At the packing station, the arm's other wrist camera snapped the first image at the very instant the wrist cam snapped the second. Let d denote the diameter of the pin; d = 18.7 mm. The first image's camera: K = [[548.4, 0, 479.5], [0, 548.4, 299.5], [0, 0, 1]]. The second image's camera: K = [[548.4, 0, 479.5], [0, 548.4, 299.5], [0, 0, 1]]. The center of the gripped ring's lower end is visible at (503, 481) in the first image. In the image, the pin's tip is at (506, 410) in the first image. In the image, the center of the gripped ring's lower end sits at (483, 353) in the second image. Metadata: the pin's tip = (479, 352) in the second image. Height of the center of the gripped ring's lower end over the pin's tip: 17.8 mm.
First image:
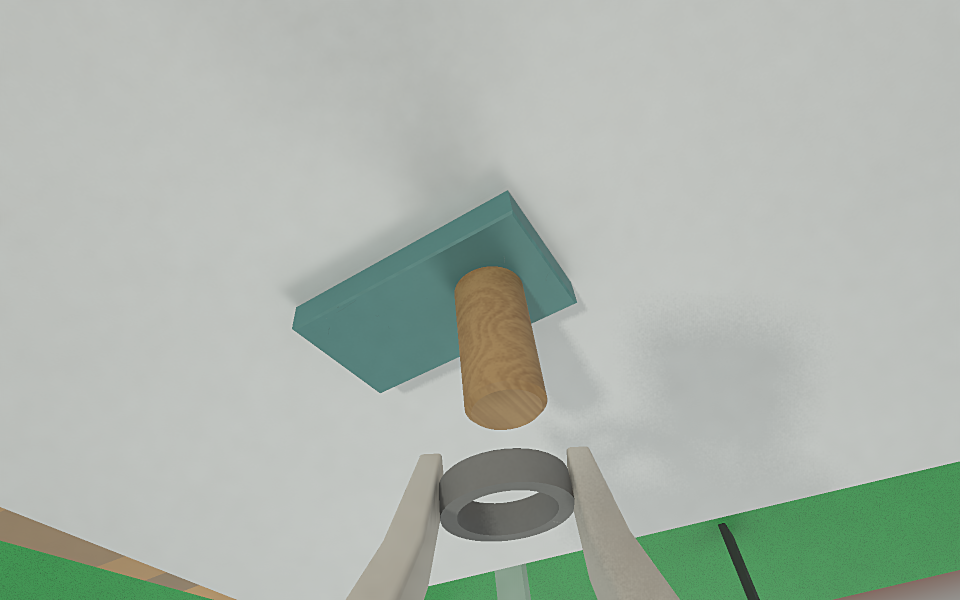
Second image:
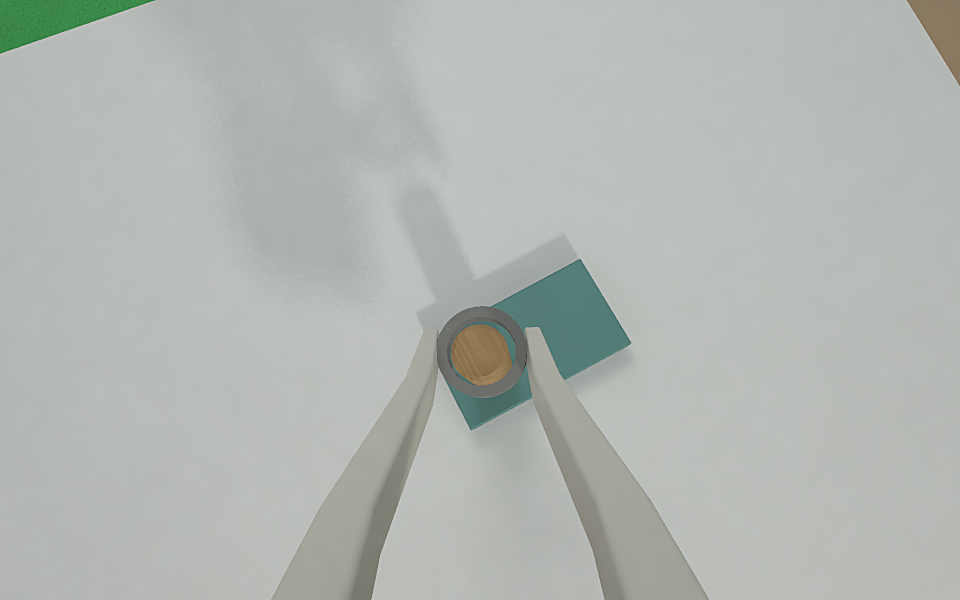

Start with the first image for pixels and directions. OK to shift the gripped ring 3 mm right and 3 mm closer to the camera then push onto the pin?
Not yet. That move goes the wrong way. Move the gripped ring 3 mm right and 3 mm farther from the camera. Then guide it straight on.
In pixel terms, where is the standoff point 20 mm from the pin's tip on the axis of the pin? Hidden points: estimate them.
(520, 496)
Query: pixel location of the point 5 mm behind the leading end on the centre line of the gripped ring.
(507, 505)
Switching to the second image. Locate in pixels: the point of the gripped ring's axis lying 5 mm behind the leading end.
(481, 351)
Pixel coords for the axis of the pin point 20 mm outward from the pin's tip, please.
(472, 342)
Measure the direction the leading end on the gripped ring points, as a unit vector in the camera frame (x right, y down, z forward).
[0.09, 0.22, 0.97]
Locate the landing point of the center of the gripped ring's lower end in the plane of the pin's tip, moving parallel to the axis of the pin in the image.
(487, 360)
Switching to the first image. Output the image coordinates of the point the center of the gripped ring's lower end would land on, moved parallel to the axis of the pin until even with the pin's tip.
(493, 404)
